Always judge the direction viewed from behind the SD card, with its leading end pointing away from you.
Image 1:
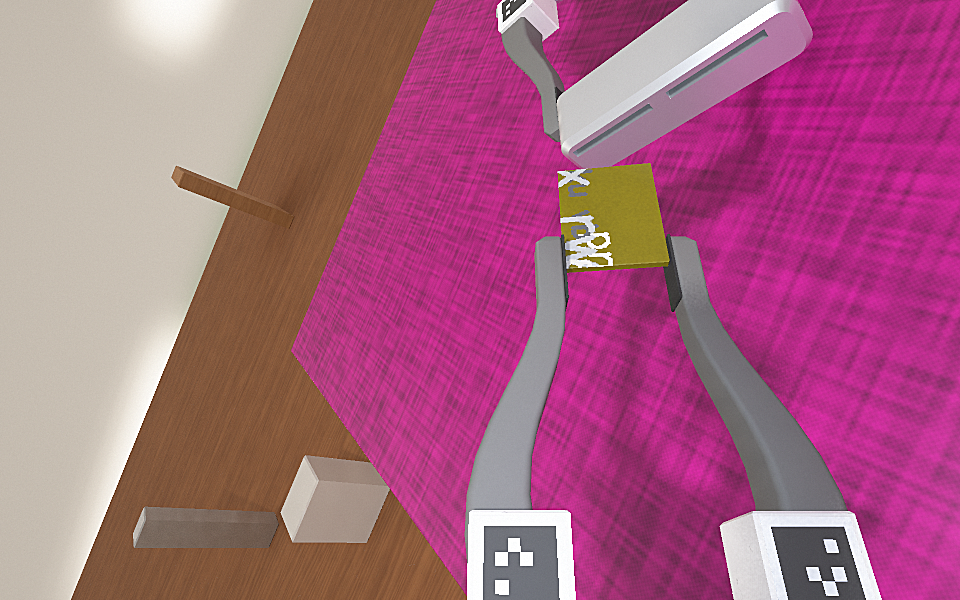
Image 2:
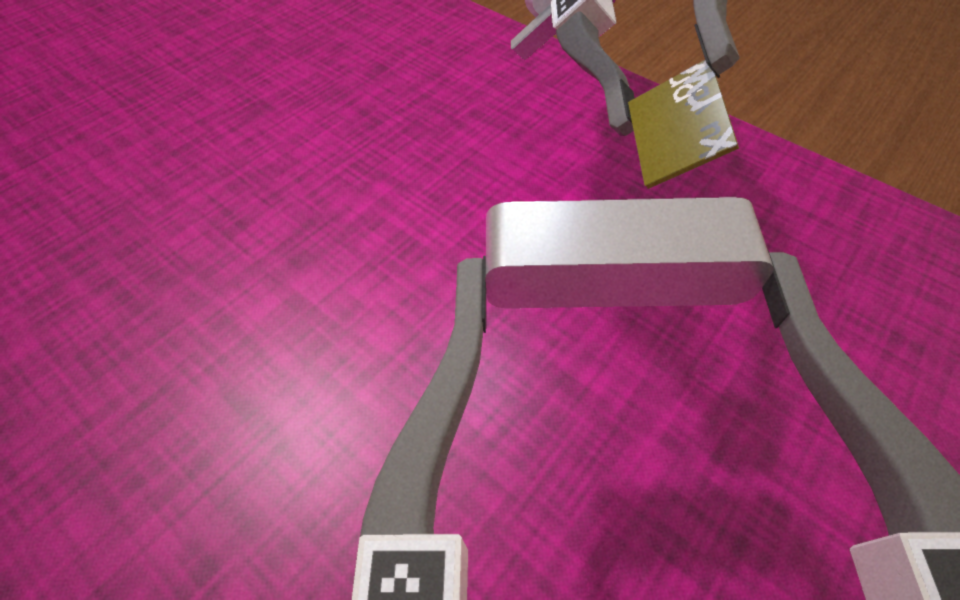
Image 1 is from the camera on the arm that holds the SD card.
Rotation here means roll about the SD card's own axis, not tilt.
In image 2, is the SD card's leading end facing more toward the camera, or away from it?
toward
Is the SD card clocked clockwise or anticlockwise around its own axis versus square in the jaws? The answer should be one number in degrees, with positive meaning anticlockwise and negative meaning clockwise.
8
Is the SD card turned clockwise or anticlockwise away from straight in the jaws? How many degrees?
anticlockwise, 8°
